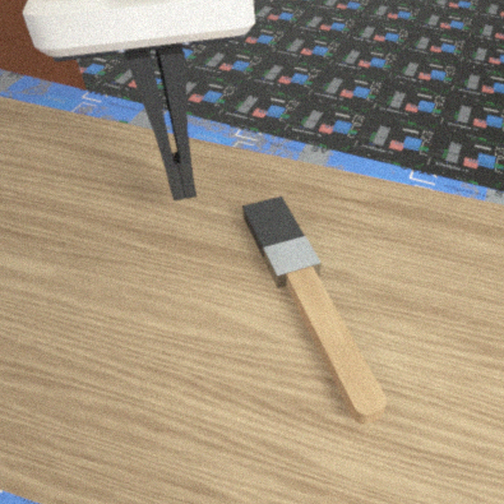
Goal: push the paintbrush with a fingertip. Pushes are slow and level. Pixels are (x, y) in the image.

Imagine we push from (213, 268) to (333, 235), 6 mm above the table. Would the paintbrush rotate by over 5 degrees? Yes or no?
Yes
